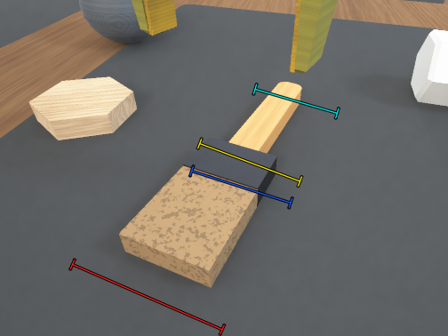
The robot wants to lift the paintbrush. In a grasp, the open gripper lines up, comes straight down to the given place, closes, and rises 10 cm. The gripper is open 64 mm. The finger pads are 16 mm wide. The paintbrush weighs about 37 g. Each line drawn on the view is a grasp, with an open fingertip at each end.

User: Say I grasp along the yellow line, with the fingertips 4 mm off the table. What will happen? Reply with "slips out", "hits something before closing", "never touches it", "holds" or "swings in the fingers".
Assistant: holds
